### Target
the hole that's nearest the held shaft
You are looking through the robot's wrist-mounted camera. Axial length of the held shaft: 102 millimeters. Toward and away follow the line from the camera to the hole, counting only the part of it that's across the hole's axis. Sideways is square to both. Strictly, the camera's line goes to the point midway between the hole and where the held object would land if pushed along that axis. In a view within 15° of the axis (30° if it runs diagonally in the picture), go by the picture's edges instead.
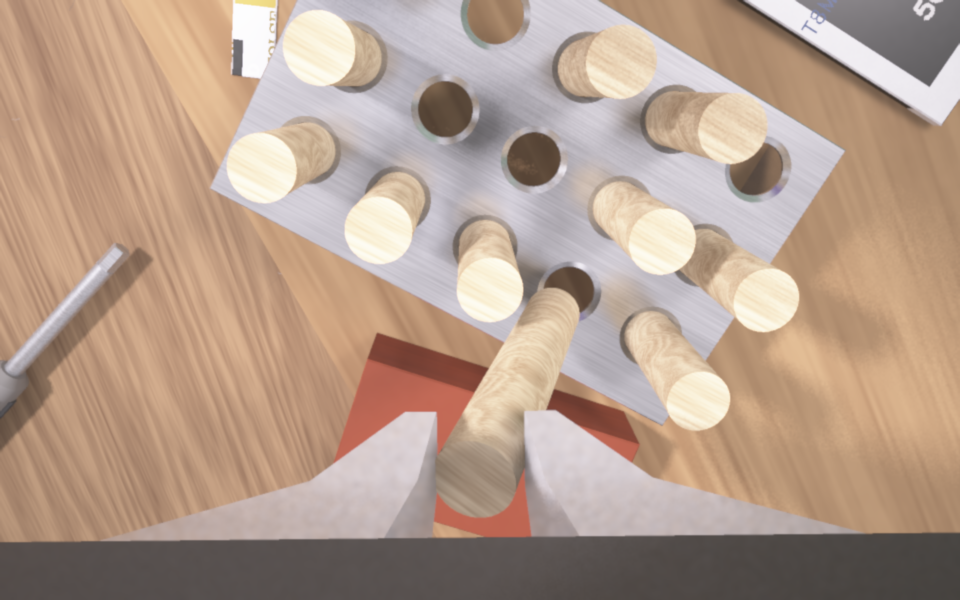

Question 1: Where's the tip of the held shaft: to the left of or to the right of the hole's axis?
left
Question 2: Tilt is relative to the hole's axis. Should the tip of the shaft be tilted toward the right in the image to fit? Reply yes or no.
no
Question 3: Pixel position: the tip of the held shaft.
(552, 313)
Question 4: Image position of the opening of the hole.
(569, 292)
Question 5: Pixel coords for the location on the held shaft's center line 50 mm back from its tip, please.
(523, 375)
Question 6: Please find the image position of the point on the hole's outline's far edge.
(579, 315)
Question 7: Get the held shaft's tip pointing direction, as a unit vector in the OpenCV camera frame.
[0.24, -0.30, 0.92]
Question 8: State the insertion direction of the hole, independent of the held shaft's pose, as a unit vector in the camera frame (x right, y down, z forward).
[-0.01, -0.26, 0.96]
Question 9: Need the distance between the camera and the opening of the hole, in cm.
25.6 cm
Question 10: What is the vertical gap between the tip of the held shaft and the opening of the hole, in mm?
11.9 mm
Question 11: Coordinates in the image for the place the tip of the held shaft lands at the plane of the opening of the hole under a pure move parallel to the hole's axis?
(548, 303)
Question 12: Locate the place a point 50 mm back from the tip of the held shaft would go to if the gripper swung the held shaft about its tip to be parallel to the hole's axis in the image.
(574, 369)
